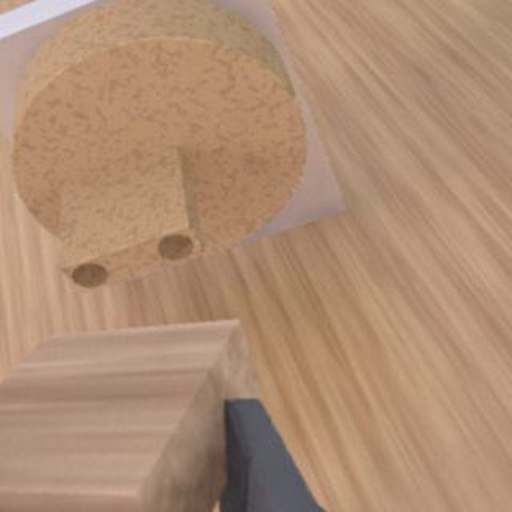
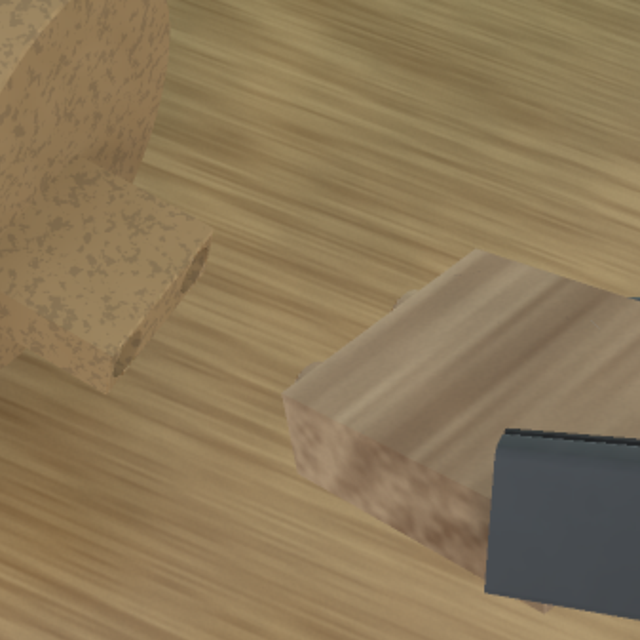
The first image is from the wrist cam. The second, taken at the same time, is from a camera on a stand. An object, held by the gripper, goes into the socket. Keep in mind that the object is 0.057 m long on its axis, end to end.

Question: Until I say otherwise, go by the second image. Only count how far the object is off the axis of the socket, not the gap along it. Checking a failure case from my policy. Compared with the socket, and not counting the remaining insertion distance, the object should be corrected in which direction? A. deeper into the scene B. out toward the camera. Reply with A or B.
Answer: A

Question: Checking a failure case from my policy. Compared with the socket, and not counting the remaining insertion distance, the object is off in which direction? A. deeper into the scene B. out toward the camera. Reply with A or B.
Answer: B

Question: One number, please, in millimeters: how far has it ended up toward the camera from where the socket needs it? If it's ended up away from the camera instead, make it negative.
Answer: +0.8 mm

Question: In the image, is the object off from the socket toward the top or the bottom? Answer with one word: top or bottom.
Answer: top

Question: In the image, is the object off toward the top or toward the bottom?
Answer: Top

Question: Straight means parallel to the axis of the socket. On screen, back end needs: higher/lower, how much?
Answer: Lower, 3°

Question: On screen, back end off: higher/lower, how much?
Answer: Higher, 3°

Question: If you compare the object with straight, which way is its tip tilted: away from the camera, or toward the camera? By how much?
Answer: Away from the camera, 33 degrees

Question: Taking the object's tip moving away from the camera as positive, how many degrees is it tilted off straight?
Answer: 33°

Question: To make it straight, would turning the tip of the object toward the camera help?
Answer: Yes

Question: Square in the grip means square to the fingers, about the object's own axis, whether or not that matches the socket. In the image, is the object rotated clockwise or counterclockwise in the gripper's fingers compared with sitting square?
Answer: counterclockwise
